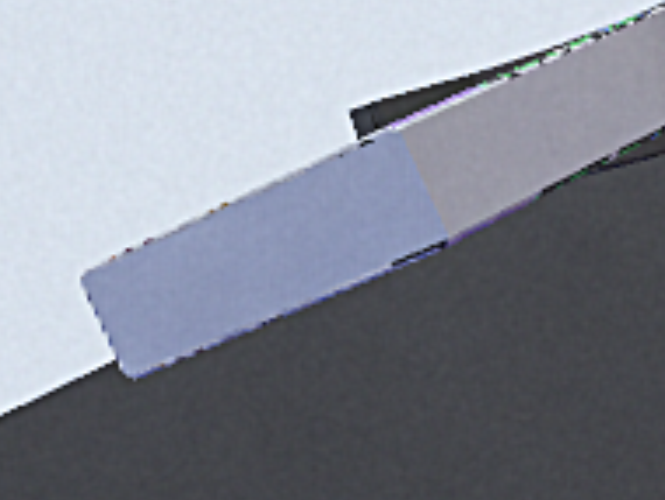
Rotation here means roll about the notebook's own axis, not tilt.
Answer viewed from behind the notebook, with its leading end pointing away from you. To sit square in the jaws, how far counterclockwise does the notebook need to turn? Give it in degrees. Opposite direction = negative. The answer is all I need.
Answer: 4

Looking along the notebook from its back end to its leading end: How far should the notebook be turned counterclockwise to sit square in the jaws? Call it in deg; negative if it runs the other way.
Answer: 4

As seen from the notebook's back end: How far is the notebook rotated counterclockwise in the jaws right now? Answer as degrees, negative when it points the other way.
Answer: -4
